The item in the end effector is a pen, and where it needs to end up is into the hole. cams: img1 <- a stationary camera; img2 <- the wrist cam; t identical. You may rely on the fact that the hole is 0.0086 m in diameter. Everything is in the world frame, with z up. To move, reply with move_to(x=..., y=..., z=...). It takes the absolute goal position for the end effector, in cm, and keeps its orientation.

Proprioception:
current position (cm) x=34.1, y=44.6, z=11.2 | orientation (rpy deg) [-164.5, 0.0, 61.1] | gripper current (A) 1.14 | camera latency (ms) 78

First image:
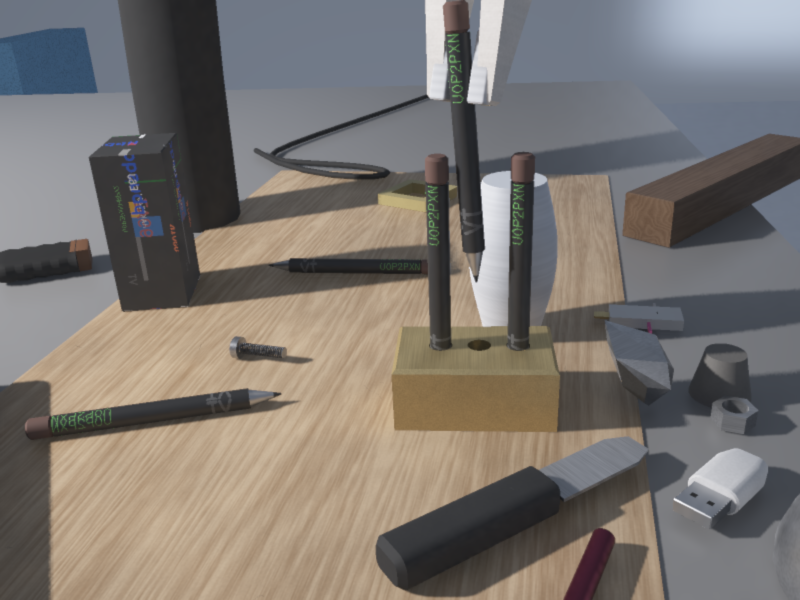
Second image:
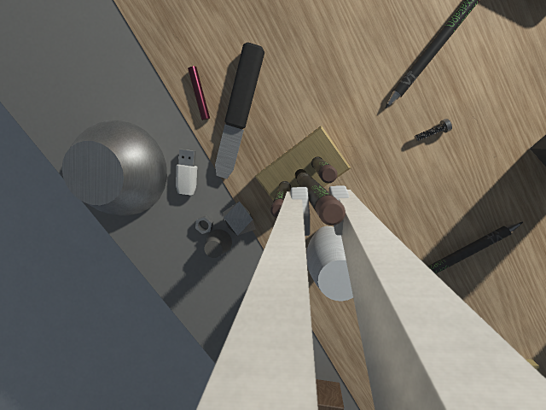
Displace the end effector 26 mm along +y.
move_to(x=34.1, y=47.2, z=11.2)
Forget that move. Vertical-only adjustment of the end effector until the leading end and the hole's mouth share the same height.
move_to(x=34.1, y=44.6, z=8.6)
